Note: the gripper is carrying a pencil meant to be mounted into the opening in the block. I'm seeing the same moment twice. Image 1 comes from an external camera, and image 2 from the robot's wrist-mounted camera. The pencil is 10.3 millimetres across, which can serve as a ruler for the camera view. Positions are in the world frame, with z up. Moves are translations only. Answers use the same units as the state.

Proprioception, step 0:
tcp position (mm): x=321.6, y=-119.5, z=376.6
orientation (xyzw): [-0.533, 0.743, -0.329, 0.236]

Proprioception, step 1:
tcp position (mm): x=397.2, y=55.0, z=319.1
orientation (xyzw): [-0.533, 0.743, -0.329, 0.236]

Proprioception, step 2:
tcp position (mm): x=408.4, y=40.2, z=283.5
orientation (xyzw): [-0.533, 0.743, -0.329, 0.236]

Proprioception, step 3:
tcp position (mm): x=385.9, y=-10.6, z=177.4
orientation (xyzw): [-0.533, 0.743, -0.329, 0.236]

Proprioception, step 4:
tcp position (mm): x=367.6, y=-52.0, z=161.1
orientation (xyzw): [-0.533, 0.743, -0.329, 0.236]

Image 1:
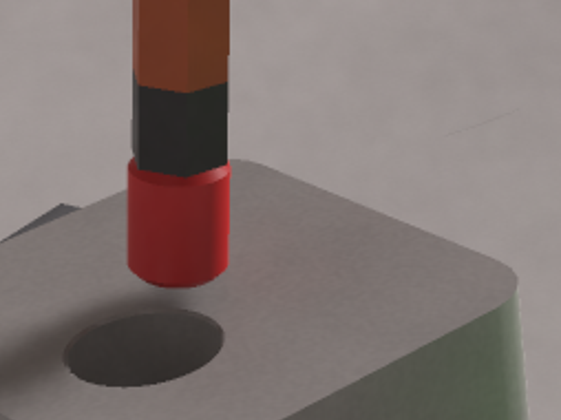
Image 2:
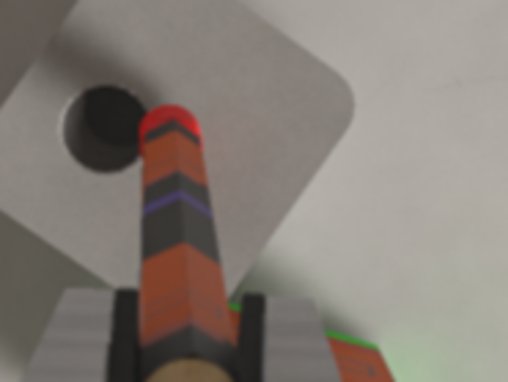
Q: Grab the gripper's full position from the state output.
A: x=367.6, y=-52.0, z=161.1
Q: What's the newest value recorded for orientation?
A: [-0.533, 0.743, -0.329, 0.236]
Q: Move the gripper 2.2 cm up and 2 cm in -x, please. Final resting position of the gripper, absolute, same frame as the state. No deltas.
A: x=347.6, y=-52.0, z=183.1
